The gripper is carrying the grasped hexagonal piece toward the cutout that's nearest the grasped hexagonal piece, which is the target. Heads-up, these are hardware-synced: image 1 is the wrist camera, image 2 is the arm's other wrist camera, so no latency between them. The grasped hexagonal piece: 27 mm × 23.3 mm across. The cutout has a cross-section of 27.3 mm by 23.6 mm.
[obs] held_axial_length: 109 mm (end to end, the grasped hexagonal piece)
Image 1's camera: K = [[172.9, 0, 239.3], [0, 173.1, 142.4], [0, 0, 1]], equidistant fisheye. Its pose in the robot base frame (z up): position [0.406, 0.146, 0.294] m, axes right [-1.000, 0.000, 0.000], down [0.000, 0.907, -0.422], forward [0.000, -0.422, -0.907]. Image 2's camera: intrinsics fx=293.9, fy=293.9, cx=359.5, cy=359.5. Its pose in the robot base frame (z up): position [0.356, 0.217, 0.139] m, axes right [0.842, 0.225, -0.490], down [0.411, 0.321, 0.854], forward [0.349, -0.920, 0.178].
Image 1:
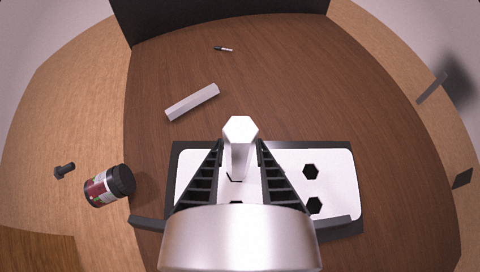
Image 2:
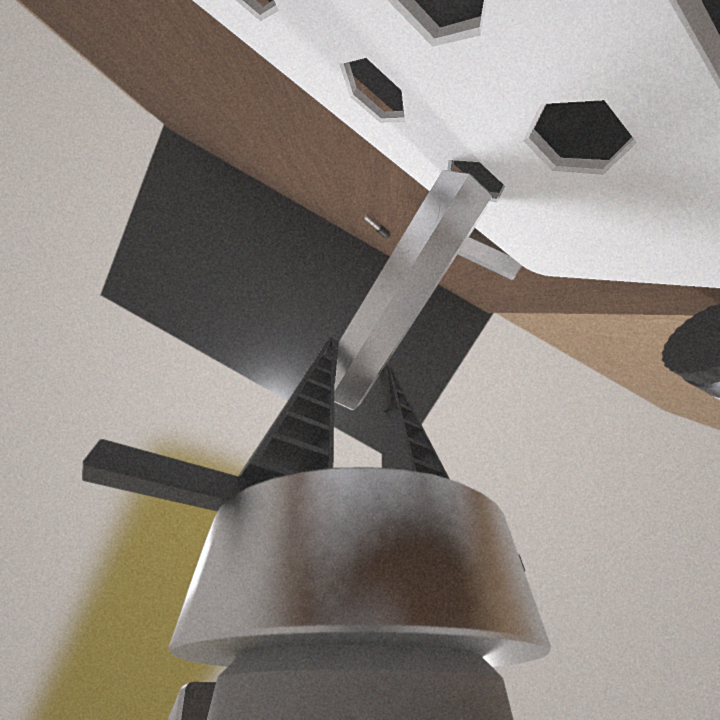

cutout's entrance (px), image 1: (236, 173)
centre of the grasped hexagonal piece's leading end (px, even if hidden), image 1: (237, 172)
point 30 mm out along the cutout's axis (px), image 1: (235, 166)
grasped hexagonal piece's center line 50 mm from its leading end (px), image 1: (238, 158)
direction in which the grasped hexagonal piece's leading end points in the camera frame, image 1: [-0.03, 0.44, 0.90]
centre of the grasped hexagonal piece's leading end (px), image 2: (465, 189)
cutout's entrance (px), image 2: (473, 182)
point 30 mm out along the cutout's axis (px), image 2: (436, 246)
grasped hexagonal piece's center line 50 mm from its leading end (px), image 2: (402, 290)
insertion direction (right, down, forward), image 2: [0.49, -0.85, -0.18]
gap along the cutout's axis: 4.2 mm
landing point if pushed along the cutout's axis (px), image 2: (471, 179)
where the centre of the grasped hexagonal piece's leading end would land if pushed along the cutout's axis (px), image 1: (237, 173)
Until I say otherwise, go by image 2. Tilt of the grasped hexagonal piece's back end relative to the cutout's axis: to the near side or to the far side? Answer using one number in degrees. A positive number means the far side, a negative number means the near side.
0
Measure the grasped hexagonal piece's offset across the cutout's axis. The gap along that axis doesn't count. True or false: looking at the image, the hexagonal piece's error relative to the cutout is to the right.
False
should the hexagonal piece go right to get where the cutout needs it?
yes
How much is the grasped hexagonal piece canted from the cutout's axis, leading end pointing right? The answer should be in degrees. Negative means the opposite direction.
+2
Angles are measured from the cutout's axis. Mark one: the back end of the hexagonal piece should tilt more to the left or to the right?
right
